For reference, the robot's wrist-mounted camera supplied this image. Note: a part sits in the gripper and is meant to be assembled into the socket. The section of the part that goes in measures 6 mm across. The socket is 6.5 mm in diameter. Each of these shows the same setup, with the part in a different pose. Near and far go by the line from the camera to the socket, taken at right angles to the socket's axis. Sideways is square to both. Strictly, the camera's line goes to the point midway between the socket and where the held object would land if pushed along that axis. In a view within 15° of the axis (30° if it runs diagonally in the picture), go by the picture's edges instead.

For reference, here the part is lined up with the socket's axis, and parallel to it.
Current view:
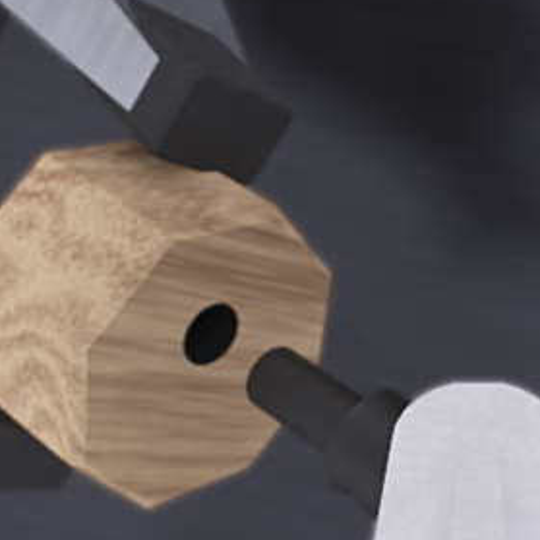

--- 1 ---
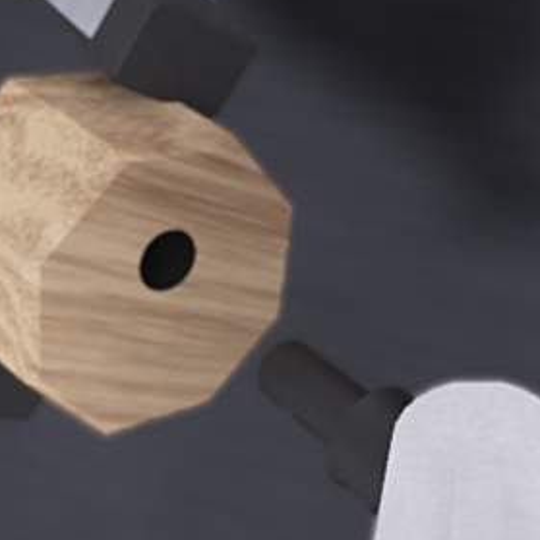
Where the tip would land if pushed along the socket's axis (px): [174, 289]

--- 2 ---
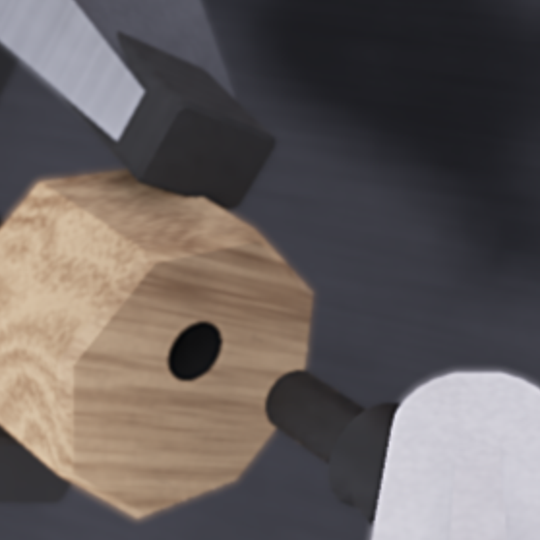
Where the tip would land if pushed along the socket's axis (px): [209, 342]
